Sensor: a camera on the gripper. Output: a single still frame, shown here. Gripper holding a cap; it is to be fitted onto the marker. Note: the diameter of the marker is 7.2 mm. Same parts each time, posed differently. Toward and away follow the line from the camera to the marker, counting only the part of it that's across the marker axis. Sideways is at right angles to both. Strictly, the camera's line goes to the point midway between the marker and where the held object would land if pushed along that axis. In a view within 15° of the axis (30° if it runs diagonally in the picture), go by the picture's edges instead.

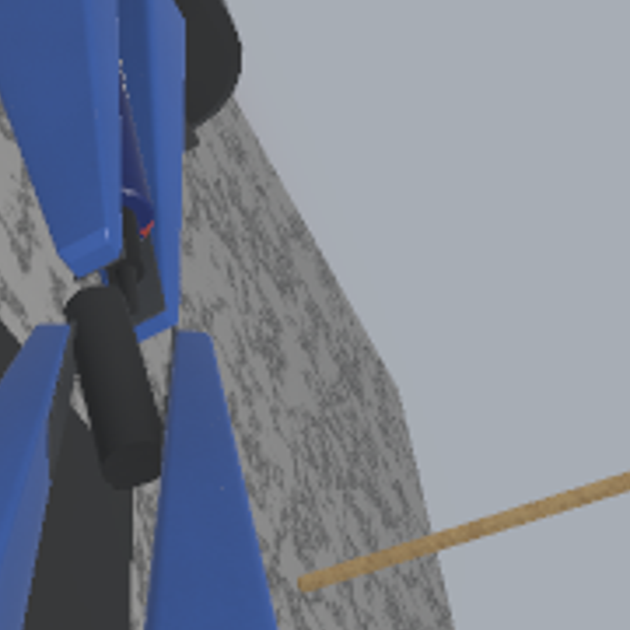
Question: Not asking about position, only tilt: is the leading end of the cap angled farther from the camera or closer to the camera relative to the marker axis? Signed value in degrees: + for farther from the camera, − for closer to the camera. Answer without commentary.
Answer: -5

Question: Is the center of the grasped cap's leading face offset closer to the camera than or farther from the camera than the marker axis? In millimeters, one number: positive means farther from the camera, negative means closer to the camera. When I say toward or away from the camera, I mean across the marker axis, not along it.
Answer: -4
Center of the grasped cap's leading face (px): x=94, y=307
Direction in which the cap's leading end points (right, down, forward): [-0.21, -0.69, 0.69]

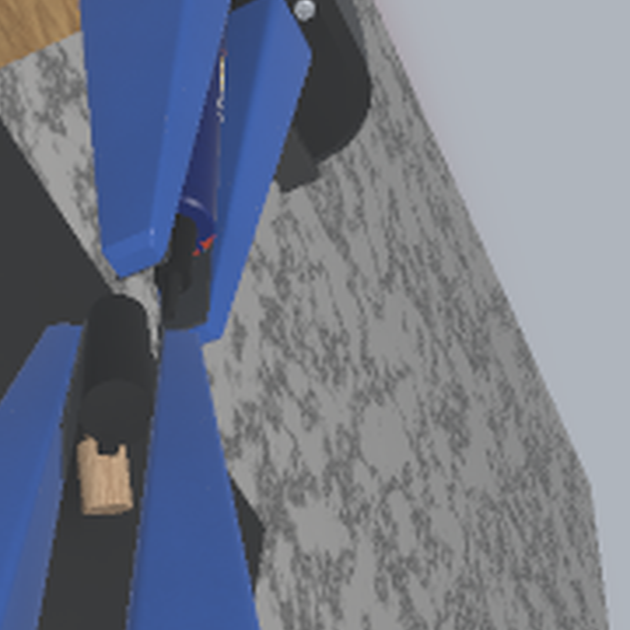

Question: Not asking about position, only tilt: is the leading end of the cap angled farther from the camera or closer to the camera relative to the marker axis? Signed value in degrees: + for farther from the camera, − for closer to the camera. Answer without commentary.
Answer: 16
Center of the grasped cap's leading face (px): x=117, y=322
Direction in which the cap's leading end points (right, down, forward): [-0.02, -0.37, 0.93]

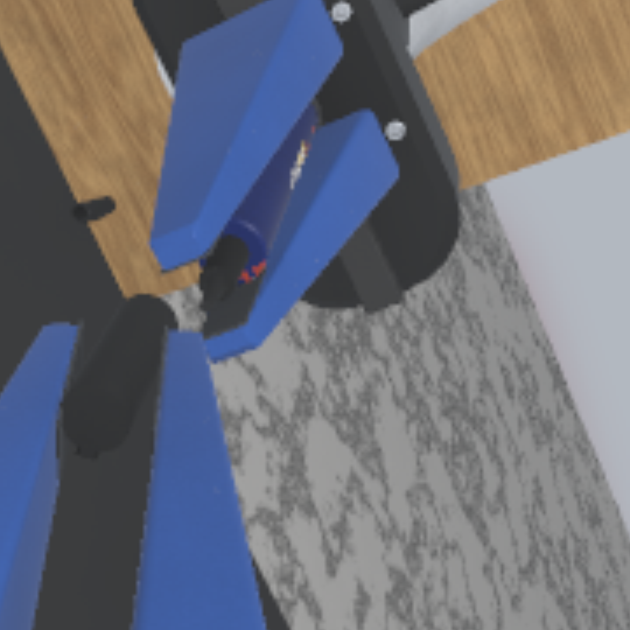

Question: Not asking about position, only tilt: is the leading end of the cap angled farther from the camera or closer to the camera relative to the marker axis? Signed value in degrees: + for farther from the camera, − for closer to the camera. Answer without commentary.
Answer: 0
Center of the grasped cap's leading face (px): x=147, y=322
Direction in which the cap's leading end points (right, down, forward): [0.23, -0.40, 0.88]

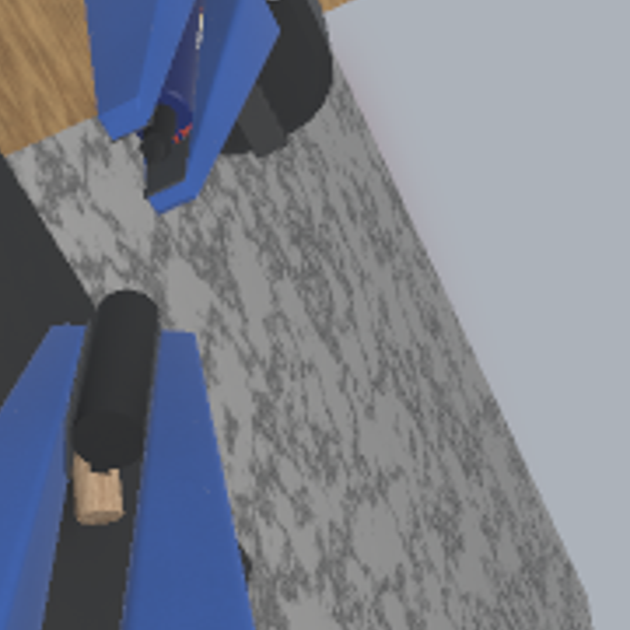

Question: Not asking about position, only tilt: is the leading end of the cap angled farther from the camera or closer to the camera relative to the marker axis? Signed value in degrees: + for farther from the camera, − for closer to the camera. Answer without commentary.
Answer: 0

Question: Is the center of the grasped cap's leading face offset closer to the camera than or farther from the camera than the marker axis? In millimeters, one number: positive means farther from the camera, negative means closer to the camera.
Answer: 0
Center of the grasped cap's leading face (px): x=128, y=315
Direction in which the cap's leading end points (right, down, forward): [0.08, -0.53, 0.85]

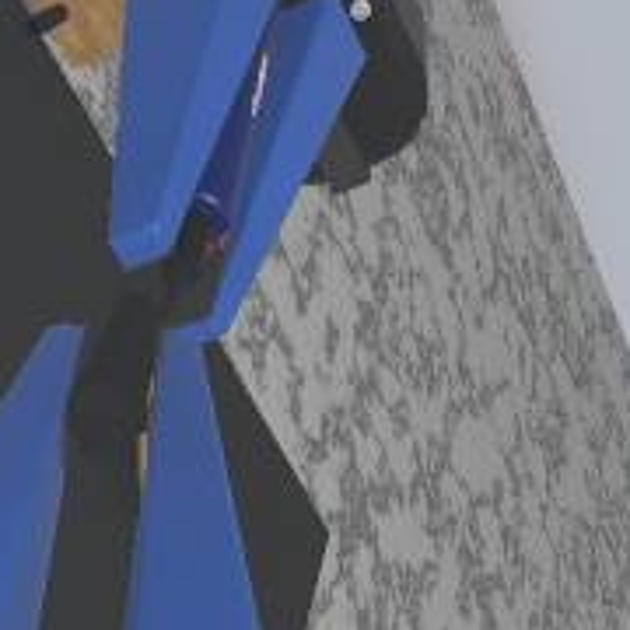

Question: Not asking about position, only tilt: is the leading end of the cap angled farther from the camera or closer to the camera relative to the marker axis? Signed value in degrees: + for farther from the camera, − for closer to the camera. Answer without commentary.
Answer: 15
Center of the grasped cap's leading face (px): x=138, y=322
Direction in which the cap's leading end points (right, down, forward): [0.16, -0.39, 0.91]

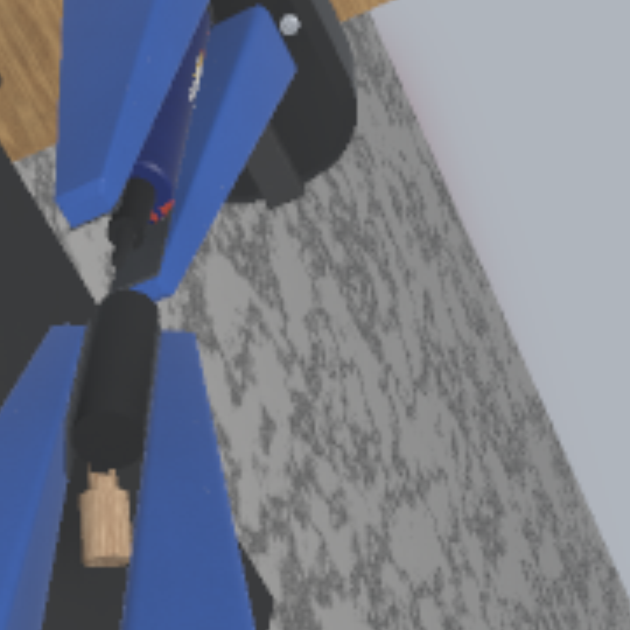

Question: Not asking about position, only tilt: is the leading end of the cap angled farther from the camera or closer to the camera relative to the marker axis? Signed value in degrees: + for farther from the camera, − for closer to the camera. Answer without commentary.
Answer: 1

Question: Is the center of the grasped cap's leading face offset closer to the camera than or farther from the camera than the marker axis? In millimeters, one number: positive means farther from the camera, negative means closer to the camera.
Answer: 3
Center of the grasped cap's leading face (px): x=128, y=315
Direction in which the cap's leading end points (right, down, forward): [0.08, -0.53, 0.85]

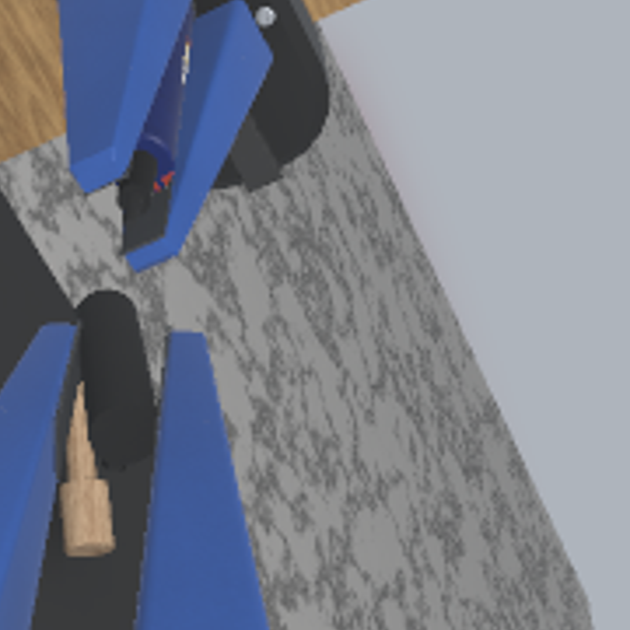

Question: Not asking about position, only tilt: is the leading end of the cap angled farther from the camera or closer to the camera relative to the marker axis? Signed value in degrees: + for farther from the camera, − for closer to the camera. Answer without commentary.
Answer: 4

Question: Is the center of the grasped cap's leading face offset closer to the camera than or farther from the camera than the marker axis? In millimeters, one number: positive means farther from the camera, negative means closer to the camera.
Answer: 1
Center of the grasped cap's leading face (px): x=105, y=316
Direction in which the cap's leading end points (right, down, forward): [-0.11, -0.50, 0.86]

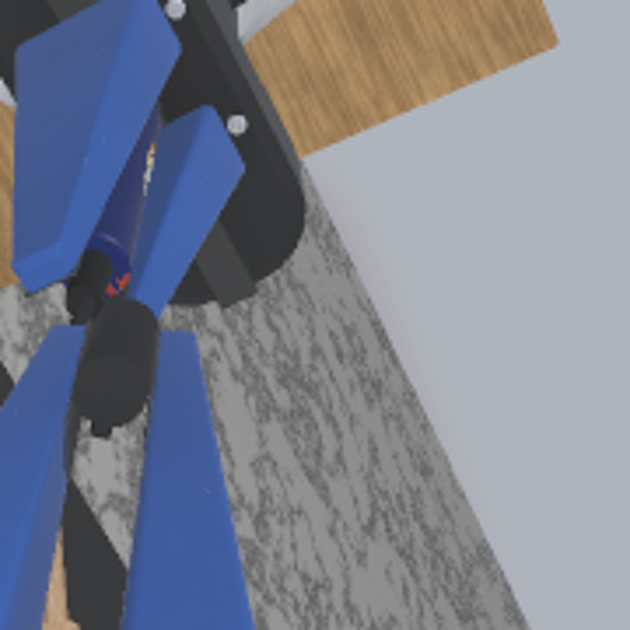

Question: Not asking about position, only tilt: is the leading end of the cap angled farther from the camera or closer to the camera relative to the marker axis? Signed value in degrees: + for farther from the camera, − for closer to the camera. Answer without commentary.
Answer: 11

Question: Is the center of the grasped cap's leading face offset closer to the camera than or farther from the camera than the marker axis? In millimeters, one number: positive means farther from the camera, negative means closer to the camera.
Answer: -2
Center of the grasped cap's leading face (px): x=127, y=328
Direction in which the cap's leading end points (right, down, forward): [0.06, -0.24, 0.97]
